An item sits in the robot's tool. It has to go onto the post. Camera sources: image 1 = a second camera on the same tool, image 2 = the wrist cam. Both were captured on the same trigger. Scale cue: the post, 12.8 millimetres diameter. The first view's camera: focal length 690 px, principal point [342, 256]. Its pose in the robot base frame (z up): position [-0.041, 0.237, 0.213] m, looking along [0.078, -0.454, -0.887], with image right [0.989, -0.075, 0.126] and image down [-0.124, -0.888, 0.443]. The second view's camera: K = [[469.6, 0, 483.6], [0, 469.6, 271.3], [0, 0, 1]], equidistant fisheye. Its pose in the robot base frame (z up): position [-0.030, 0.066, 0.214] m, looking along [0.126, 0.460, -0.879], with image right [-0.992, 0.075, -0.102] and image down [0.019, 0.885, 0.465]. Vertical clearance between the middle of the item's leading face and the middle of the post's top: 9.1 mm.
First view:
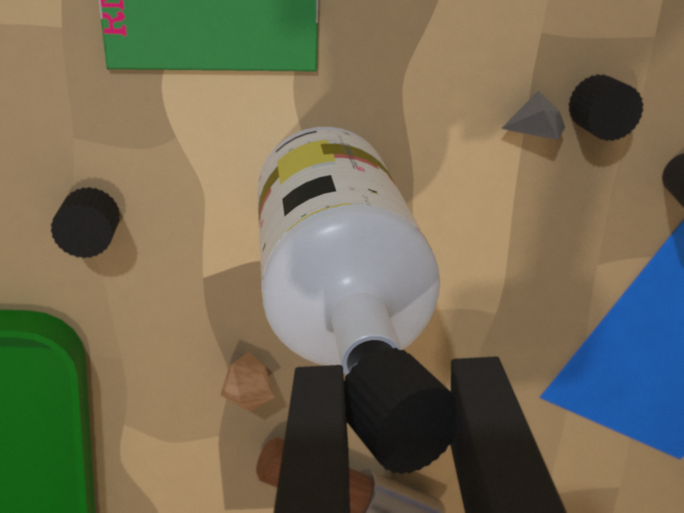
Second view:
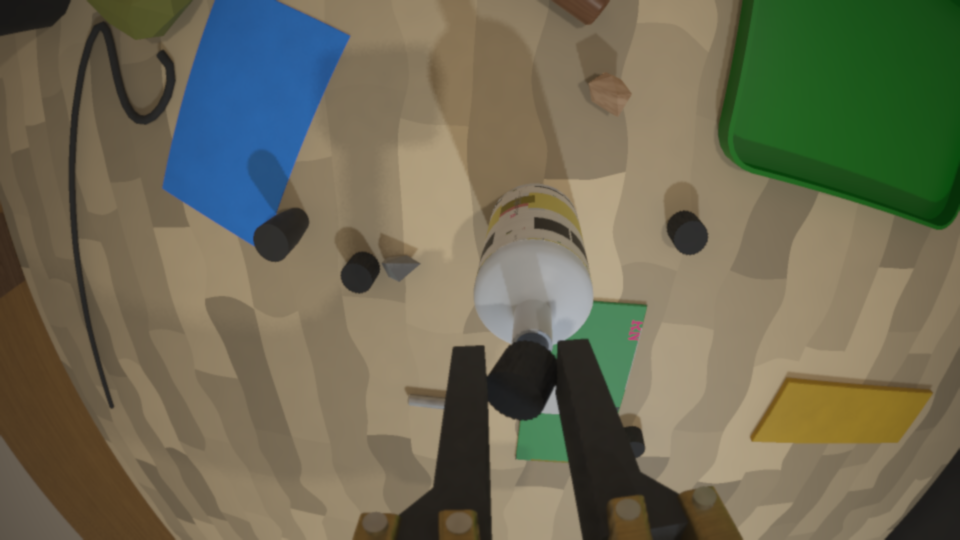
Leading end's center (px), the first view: [379, 388]
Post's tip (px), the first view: [372, 361]
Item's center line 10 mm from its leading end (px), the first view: [406, 417]
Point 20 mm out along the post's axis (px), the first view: [390, 425]
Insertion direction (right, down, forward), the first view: [-0.13, -0.44, 0.89]
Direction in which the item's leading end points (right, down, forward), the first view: [-0.44, -0.37, 0.82]
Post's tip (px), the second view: [532, 346]
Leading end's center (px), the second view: [531, 365]
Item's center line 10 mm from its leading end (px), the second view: [518, 386]
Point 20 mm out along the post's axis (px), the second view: [530, 389]
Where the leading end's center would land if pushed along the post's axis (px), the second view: [532, 346]
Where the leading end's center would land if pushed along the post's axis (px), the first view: [371, 361]

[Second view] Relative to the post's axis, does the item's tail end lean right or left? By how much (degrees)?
19° left

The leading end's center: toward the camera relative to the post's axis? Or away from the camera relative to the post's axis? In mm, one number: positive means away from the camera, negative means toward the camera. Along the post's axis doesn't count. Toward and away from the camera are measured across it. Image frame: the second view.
0.0
